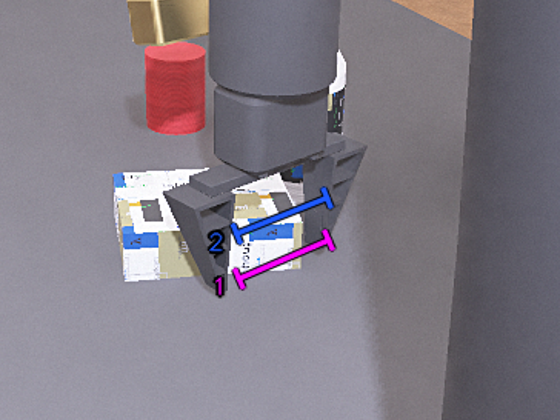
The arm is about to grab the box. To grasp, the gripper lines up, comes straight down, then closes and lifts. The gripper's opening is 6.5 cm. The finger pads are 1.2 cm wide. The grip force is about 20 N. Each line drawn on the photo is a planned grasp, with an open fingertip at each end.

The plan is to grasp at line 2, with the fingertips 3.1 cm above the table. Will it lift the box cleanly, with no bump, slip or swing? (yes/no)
no
